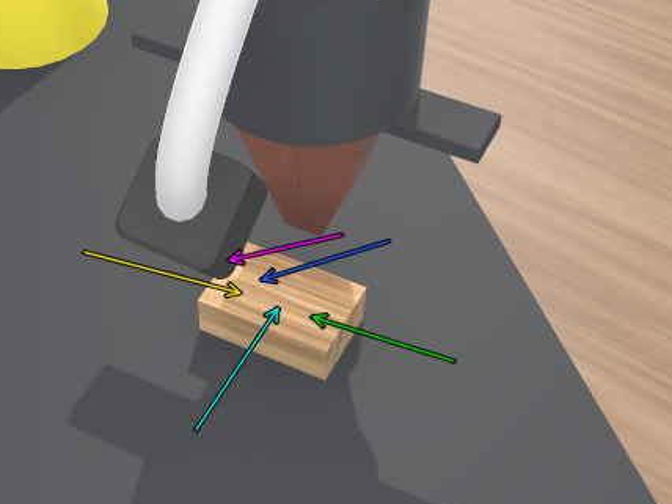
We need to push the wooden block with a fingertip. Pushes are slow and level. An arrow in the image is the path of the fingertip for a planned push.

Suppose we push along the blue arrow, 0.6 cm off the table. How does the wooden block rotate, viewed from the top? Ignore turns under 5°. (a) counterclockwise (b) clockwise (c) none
a
